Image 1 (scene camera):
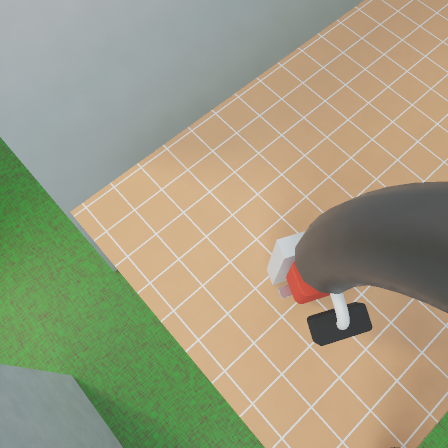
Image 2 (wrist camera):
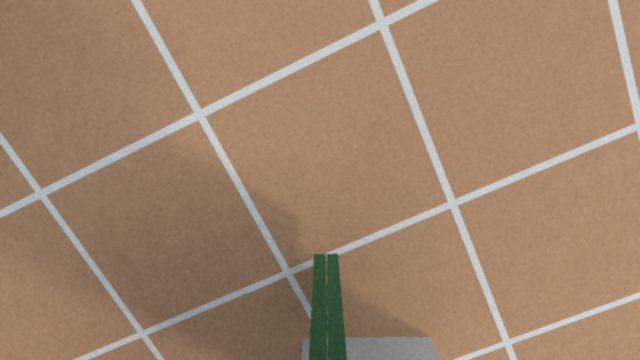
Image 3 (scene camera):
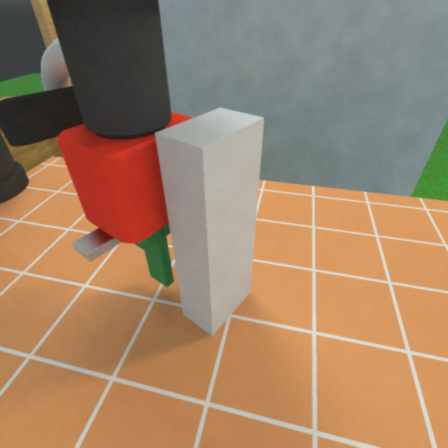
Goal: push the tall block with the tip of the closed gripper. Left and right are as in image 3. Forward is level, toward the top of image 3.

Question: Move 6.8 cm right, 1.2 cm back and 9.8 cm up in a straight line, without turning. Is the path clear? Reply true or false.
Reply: false
